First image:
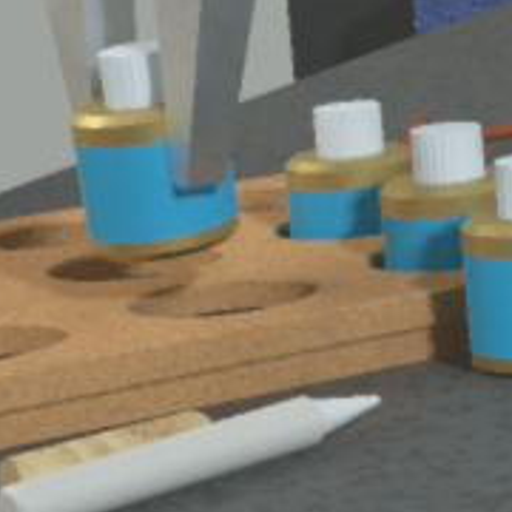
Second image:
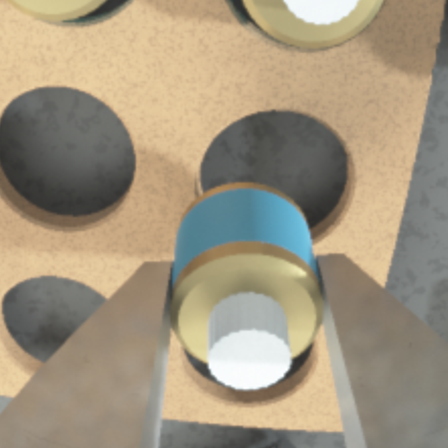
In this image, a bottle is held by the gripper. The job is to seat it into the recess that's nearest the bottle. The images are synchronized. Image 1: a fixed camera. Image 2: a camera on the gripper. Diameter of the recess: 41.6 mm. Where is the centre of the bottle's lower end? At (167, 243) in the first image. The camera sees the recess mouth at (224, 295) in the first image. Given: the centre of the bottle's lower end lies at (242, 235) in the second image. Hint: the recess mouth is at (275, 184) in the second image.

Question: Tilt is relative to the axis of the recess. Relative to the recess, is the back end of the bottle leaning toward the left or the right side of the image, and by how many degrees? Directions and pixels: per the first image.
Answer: Toward the left side, 4 degrees
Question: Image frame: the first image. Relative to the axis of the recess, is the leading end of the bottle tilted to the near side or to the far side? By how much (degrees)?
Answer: 3 degrees to the far side
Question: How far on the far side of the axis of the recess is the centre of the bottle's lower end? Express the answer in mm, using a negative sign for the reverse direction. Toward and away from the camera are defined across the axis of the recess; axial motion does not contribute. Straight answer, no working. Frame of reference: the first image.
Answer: 4.2
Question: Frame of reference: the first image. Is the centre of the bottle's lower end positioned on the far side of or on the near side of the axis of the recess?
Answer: far side
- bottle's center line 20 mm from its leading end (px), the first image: (153, 159)
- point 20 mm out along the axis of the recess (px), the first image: (216, 209)
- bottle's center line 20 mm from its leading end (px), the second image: (245, 283)
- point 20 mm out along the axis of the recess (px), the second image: (279, 219)
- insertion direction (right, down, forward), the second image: [0.01, -0.33, 0.94]
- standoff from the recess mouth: 12.8 mm
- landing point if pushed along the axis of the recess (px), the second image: (242, 213)
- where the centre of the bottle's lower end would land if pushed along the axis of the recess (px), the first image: (172, 298)
